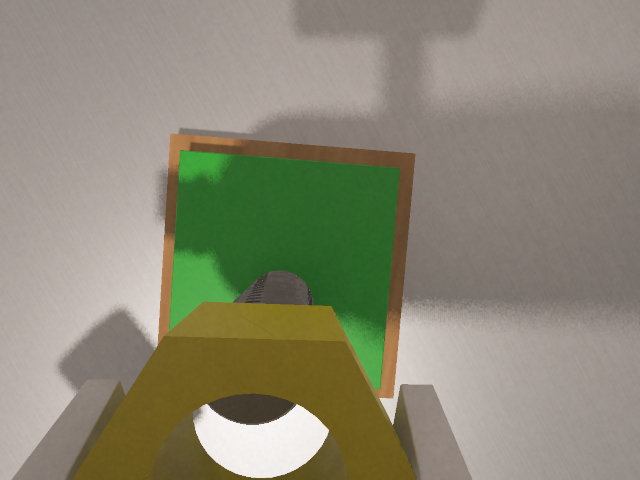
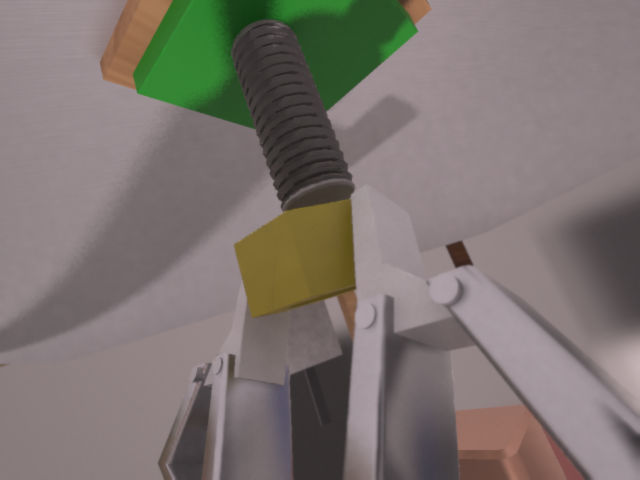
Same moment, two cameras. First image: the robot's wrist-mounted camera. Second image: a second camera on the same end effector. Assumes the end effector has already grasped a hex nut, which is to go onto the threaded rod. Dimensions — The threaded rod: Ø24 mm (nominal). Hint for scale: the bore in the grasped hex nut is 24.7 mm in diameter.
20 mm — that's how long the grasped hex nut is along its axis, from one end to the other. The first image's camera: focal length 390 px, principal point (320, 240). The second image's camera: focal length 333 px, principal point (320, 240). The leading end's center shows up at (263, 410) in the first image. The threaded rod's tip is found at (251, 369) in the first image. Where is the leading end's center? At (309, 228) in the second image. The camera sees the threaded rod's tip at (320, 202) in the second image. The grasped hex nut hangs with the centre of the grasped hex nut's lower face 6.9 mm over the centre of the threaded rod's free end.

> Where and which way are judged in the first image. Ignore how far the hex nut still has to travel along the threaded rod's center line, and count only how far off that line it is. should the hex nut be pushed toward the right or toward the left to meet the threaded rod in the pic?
toward the left
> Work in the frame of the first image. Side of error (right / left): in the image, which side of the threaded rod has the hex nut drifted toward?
Right
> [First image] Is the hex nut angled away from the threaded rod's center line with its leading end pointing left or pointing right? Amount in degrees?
Left, 2.7 degrees
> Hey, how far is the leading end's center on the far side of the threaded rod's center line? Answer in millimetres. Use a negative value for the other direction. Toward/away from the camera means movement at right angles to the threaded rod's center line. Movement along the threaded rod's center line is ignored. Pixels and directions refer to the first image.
+4
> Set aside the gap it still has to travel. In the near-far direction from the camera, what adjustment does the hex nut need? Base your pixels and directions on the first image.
Move it nearer the camera.
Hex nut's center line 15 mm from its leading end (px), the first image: (254, 463)
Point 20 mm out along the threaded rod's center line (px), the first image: (228, 421)
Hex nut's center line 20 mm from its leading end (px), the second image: (329, 294)
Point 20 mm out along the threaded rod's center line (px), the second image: (342, 264)
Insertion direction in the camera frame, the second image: [-0.32, -0.92, 0.24]
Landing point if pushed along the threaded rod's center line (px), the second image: (302, 207)
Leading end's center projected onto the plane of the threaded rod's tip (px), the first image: (268, 393)
